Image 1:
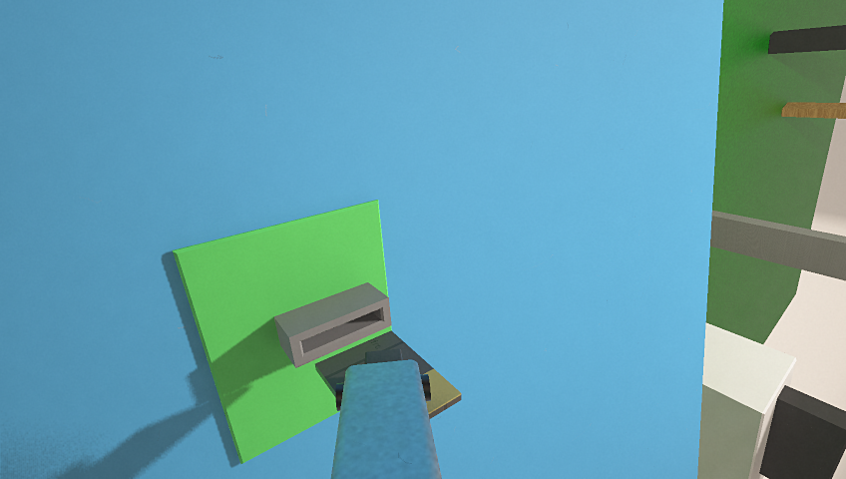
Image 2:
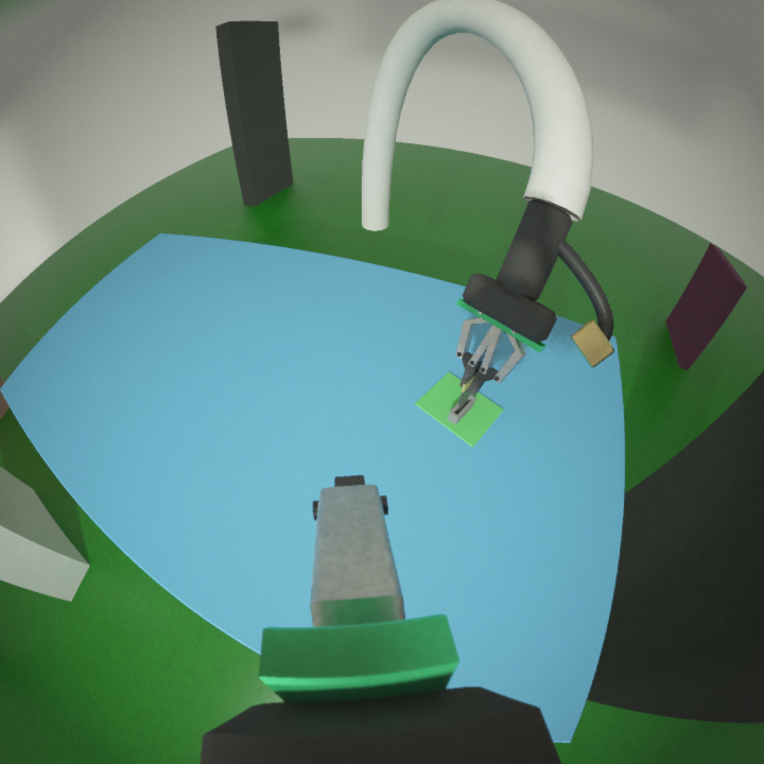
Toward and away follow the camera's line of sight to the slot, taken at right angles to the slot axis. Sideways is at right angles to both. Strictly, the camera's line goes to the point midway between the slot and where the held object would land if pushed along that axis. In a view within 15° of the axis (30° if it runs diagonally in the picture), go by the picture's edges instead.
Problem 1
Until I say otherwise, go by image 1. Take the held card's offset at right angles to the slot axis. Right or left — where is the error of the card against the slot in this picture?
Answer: Left
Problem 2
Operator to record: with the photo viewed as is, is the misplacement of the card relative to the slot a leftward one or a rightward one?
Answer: Leftward
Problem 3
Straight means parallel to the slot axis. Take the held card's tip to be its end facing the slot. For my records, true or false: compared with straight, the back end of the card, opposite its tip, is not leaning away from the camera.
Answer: False
